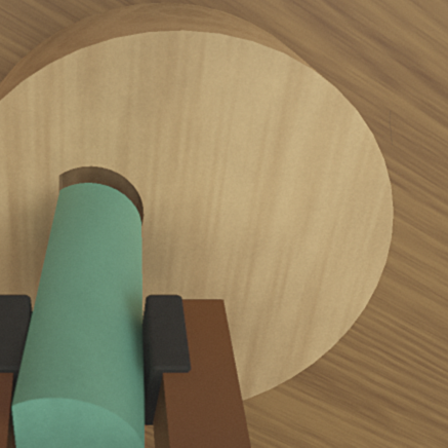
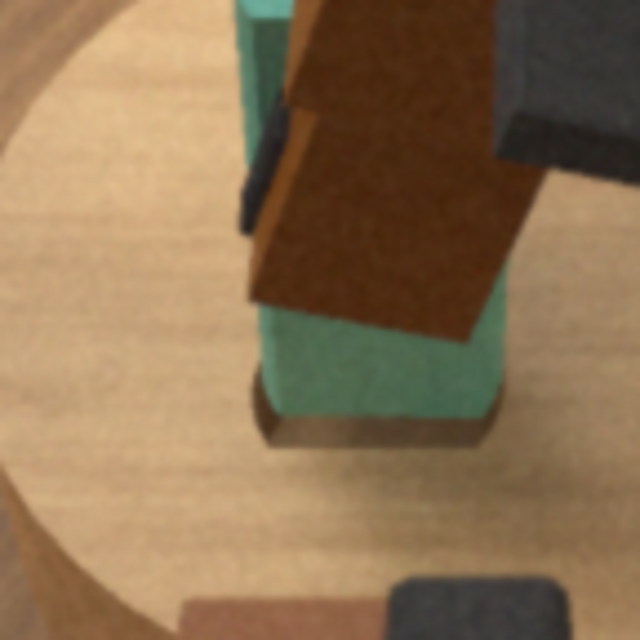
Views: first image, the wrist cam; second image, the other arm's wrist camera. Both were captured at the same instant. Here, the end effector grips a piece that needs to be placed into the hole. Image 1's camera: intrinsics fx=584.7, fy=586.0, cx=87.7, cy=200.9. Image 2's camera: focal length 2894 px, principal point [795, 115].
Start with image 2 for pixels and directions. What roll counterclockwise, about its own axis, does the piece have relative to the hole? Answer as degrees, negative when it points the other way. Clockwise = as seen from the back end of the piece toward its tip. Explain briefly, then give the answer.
Across its tip, its midline runs from [262, 356] to [503, 360]
Matched to the hole, that would run from [262, 355] to [503, 361]
So it's rolled about 1° counterclockwise
Final answer: 1
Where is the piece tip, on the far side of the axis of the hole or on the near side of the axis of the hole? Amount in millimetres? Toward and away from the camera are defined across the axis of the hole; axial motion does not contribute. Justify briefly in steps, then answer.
Image 2: tip at [383, 358], hole at [378, 386]
Image 1: tip at [90, 227], hole at [90, 214]
Let g be the gap along the axis, d the offset away from image 2's camera, and s the offset to the right in image 2
s ≈ 0.9 mm
In image 2 it looks 3.1 mm out along the axis: 0.6 g + 0.8 d = 3.1
In image 1 it looks 0.0 mm across the axis (right is positive): 0.99 d + 0.16 s = 0.0
Solving: g = 5.4 mm, d = -0.1 mm
Final answer: Near side, 0.1 mm
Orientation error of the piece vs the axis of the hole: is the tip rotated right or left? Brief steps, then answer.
Tip at [383, 358]
10 mm back along its center line: [382, 306]
If it were straight, that would be at [377, 303]
The difference has a component of 4.8 px right
At about 9.25 px/mm, that's 4.8 / 9.25 = 0.5 mm
Its back end leans asin(0.5 / 10) = 3° that way, so its tip points left
Final answer: Left
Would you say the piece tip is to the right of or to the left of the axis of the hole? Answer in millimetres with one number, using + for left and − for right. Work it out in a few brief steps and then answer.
Tip at [383, 358], hole at [378, 386]
Gap along the axis ≈ 5.4 mm
Pushed straight in, it lands at [386, 387]
Its miss has a component of 8.2 px right
Scale that way ≈ 8.93 px/mm
Offset = 8.2 / 8.93 = 0.9 mm
Final answer: -0.9
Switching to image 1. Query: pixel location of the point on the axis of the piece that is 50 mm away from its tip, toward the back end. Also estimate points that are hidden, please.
[72, 375]
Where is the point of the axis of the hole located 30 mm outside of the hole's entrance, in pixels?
[88, 280]
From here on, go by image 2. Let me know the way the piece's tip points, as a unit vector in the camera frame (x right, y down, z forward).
[-0.10, 0.63, 0.77]
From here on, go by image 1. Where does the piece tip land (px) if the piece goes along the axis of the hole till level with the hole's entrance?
[90, 217]
